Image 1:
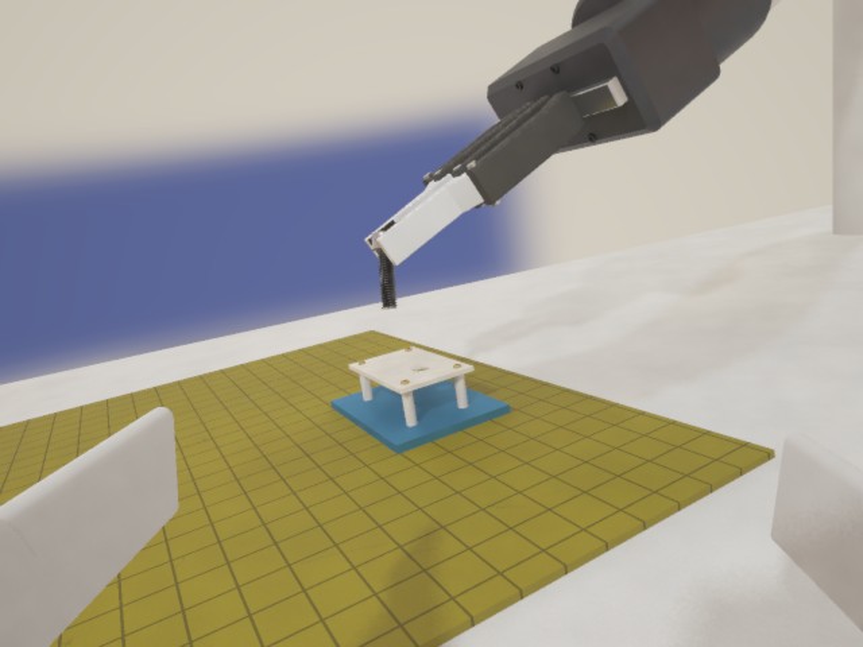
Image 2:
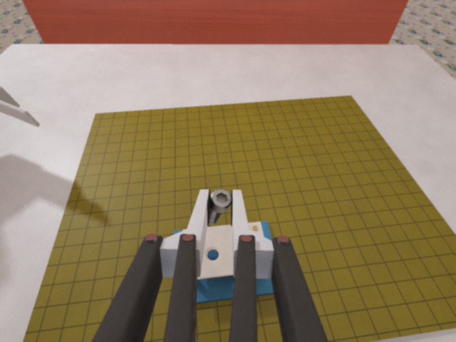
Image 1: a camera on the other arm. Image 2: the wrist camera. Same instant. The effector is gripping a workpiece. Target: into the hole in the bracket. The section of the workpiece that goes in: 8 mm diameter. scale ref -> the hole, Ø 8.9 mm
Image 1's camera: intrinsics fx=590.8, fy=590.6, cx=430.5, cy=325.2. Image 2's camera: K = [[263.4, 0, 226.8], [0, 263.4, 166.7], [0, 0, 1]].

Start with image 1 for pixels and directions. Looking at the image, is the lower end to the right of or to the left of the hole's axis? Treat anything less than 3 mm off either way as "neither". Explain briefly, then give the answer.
Lower end at (389, 308), hole at (421, 367)
Gap along the axis ≈ 31.9 mm
Pushed straight in, it lands at (400, 372)
Its miss has a component of 21.9 px to the left
Scale that way ≈ 2.06 px/mm
Offset = 21.9 / 2.06 = 10.6 mm
Answer: Left
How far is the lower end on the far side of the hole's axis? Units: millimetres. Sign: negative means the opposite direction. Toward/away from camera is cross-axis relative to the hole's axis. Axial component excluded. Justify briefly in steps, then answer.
Image 1: lower end at (389, 308), hole at (421, 367)
Image 2: lower end at (211, 219), hole at (212, 254)
Let g be the gap along the axis, d the offset away from image 1's camera, and s the offset to the right in image 1
s ≈ -10.6 mm
In image 1 it looks 29.6 mm out along the axis: 0.96 g + 0.28 d + 0.01 s = 29.6
In image 2 it looks 1.3 mm across the axis (right is positive): 0.91 d - 0.42 s = 1.3
Solving: g = 32.0 mm, d = -3.5 mm
Answer: -3.5
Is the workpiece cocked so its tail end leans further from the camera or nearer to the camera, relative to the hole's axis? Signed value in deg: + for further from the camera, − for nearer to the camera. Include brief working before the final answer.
If it were straight, the workpiece would be seen about 80° from end-on
It's seen about 94° from end-on
Its tail end leans 94 - 80 = 14° further from the camera, so its lower end points nearer to the camera
Answer: +14
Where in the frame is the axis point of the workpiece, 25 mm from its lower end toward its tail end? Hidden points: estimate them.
(385, 255)
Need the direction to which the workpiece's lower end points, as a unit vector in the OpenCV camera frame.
[0.07, 1.00, -0.04]
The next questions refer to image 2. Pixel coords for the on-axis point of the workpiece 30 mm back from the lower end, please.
(219, 202)
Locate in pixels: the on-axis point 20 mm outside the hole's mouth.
(211, 242)
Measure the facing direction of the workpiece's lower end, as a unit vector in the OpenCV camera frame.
[-0.21, 0.50, 0.84]
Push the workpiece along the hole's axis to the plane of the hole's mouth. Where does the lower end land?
(213, 240)
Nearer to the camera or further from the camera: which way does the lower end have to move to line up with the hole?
Nearer
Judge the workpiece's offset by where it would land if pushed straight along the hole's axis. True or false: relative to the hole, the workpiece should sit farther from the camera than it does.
False
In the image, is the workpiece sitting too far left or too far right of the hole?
Right
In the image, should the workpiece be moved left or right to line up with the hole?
Left
